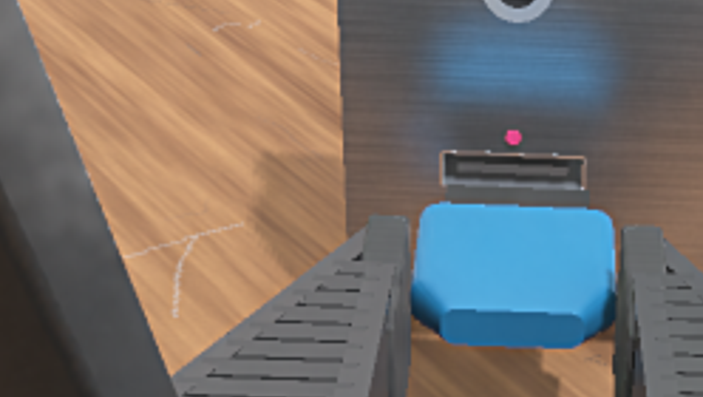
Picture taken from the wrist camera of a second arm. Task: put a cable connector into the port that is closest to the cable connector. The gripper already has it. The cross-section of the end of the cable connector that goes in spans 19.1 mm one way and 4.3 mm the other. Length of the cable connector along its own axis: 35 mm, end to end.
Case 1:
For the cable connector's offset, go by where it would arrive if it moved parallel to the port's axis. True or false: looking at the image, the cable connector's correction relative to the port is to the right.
False
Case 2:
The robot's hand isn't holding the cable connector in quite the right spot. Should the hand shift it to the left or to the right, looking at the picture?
It should shift it to the left.
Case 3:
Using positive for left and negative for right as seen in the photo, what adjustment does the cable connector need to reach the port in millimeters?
+0.8 mm
